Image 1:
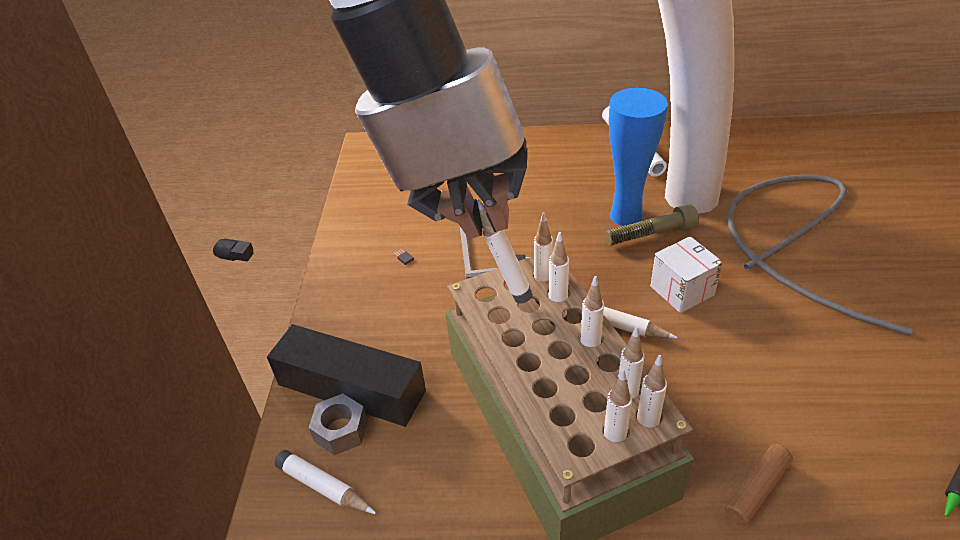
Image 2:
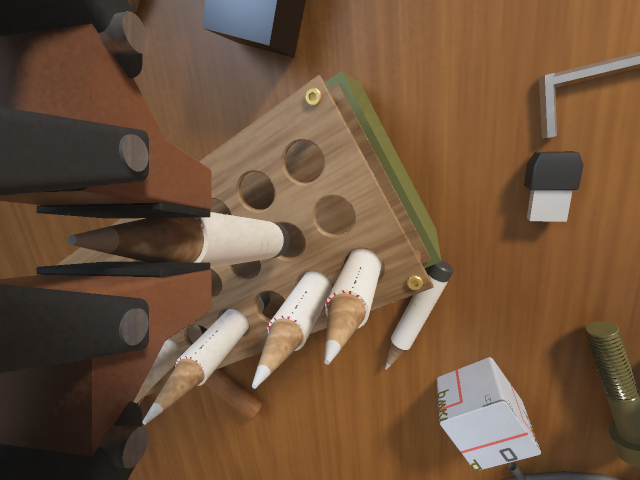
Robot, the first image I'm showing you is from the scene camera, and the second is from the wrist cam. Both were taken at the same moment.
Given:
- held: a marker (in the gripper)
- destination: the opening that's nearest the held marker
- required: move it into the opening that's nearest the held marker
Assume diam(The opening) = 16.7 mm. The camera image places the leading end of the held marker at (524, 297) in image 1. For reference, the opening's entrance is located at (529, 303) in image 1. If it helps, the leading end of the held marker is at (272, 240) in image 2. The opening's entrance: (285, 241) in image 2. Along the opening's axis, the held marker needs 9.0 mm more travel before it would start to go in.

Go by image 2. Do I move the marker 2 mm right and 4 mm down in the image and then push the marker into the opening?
No. Tilt the marker's tail end 4° left and 19° down in the image, pivoting on its leading end. Then make that move, and guide it straight in.
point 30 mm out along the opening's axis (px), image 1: (528, 275)
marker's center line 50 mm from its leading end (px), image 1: (500, 246)
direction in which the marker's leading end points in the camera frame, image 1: [0.37, 0.74, 0.56]
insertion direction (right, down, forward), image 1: [0.06, 0.72, 0.69]
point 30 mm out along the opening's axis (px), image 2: (255, 269)
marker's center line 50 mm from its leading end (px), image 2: (212, 240)
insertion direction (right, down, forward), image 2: [0.26, -0.32, 0.91]
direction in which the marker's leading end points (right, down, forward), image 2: [0.19, 0.00, 0.98]
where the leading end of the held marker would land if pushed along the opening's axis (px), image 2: (281, 233)
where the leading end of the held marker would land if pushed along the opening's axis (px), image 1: (524, 305)

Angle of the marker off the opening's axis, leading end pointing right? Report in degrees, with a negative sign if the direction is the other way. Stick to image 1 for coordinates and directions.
+19

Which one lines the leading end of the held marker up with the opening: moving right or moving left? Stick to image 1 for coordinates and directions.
right

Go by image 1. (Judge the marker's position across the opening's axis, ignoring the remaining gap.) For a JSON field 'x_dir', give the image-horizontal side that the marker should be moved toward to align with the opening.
right
